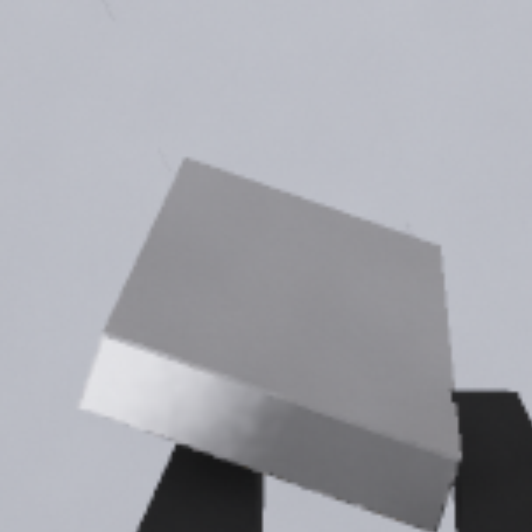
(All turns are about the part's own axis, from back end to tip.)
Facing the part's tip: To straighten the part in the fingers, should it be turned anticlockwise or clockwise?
clockwise

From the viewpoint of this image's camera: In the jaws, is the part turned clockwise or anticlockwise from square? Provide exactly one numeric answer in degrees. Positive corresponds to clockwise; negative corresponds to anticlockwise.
19.6

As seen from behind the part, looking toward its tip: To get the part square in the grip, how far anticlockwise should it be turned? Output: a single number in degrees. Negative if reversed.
19.6
